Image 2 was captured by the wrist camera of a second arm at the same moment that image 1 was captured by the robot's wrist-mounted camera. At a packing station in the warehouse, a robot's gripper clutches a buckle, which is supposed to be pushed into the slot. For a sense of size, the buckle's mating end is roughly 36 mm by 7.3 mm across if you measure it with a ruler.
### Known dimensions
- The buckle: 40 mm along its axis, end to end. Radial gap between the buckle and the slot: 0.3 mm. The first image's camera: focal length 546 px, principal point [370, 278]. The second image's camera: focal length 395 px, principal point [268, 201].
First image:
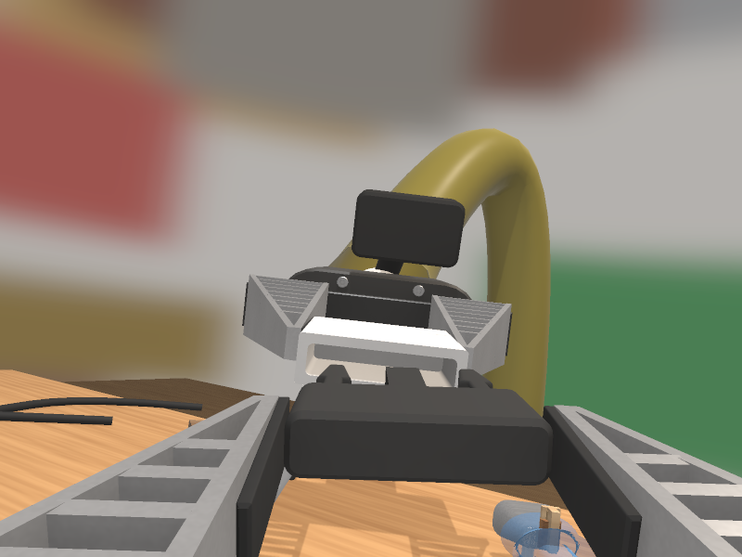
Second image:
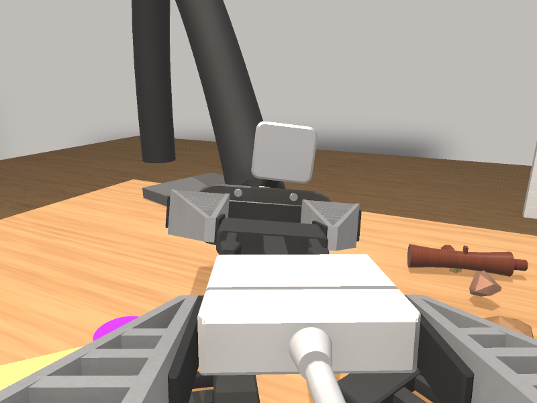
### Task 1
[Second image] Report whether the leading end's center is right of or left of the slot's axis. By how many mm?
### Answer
Left, 4.2 mm
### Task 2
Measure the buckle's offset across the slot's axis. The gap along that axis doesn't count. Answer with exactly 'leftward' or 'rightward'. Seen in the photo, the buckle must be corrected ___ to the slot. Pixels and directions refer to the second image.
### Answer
rightward
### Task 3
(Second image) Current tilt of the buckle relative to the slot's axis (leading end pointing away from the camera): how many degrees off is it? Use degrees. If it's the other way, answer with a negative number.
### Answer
-1
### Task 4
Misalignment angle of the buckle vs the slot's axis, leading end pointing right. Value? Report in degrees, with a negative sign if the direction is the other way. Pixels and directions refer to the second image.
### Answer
0
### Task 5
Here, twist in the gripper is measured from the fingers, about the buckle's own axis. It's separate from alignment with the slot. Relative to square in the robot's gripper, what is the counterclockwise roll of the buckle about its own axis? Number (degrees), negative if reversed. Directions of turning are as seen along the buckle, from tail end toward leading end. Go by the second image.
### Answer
0
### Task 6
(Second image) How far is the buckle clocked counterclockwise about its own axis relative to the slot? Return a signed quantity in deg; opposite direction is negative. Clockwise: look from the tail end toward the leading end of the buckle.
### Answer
4
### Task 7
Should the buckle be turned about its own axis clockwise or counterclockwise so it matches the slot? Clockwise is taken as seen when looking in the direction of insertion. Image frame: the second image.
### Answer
Clockwise
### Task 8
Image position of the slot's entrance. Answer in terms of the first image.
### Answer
[381, 367]
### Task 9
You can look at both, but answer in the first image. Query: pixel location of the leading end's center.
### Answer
[401, 383]
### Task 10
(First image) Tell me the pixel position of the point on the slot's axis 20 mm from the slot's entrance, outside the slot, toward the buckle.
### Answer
[384, 387]
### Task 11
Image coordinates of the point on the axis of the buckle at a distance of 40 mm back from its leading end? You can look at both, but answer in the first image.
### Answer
[418, 449]
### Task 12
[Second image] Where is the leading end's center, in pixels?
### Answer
[275, 264]
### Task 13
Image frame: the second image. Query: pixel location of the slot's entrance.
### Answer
[292, 276]
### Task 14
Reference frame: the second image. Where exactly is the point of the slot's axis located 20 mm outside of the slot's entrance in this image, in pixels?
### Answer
[287, 254]
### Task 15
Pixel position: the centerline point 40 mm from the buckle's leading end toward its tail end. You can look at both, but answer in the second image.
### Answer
[270, 233]
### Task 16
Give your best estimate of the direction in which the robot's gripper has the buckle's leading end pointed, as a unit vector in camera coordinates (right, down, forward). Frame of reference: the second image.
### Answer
[0.03, 0.16, -0.99]
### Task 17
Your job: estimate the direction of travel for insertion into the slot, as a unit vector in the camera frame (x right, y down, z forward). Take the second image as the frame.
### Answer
[0.03, 0.17, -0.98]
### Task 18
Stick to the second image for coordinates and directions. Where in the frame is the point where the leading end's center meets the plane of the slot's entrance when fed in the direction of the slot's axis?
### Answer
[277, 279]
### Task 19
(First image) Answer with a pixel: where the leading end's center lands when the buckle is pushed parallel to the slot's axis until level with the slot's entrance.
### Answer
[398, 371]
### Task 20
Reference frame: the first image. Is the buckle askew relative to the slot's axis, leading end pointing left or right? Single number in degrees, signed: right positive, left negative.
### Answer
0
